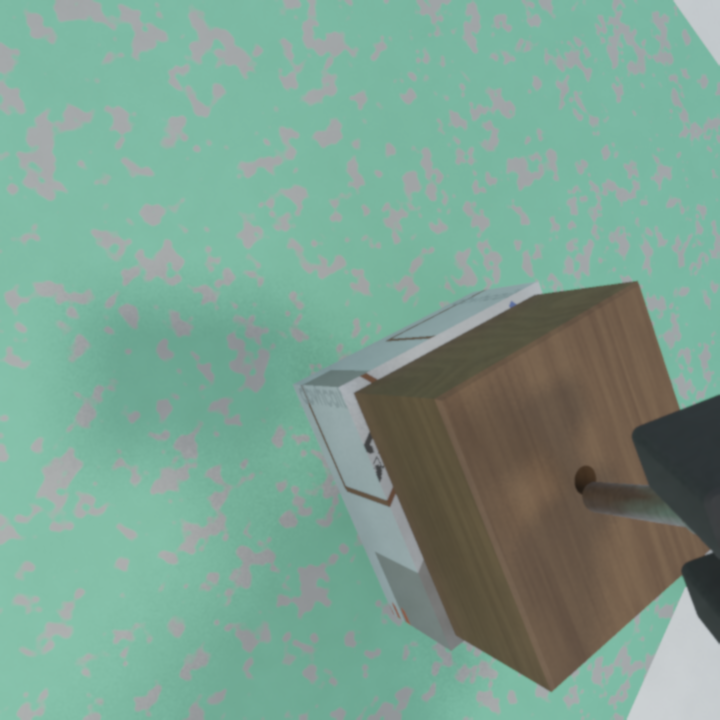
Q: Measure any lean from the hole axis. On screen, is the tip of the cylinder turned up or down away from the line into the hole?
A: down
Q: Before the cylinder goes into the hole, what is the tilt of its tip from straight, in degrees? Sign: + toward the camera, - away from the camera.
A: -22°
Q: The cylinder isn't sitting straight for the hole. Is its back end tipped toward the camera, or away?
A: Toward
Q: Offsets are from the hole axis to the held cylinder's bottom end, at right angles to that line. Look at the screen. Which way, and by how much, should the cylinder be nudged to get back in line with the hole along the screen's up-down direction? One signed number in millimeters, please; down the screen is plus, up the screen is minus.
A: -3.0 mm
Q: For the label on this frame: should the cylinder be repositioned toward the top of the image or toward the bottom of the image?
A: Top
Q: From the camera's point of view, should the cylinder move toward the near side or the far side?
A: Toward the far side.
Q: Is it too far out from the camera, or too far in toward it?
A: Too far in toward the camera, 3.2 mm.
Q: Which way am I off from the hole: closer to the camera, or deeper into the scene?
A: Closer to the camera.
